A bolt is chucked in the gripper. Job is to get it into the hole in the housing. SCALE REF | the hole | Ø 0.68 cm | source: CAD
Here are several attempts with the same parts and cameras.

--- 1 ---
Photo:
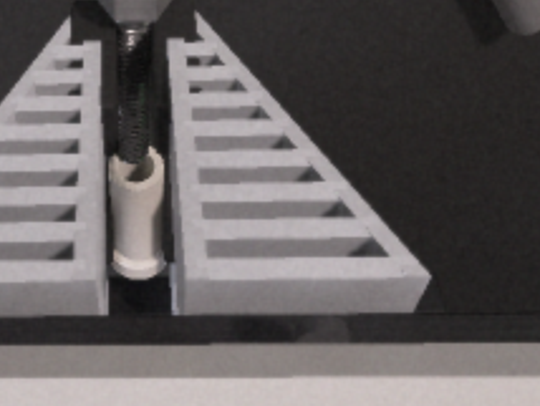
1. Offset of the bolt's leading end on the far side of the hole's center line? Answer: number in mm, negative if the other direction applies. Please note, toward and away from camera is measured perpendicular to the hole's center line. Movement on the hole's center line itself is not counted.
-3
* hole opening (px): (135, 166)
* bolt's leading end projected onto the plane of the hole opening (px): (133, 182)

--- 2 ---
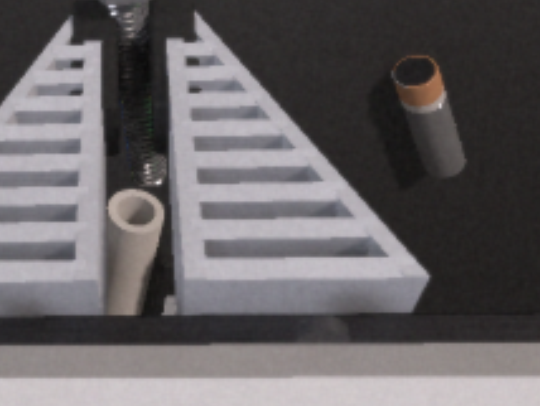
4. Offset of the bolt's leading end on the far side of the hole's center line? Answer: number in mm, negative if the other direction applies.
-3
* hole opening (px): (136, 210)
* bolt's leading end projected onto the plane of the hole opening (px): (137, 225)

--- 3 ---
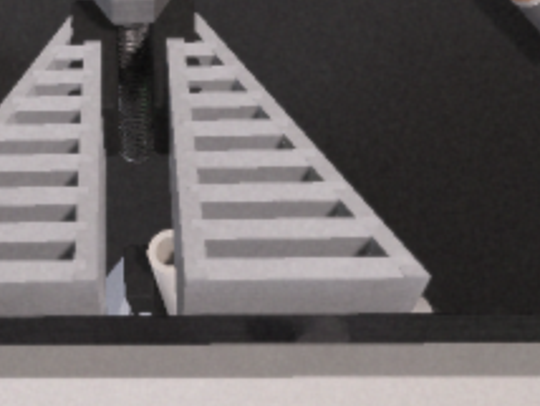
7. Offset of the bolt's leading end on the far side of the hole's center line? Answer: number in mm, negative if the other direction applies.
-3
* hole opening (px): (171, 251)
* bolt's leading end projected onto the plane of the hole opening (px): (172, 265)

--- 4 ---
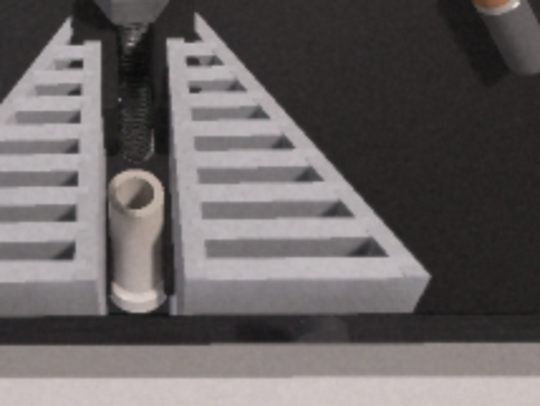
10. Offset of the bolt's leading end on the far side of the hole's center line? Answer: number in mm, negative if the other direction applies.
1
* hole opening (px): (135, 192)
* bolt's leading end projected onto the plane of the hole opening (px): (138, 187)

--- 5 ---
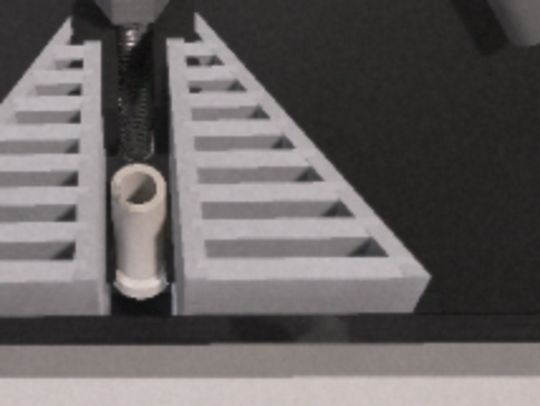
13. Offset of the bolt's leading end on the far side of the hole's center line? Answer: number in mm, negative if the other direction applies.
0
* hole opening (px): (138, 187)
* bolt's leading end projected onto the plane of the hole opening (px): (138, 187)
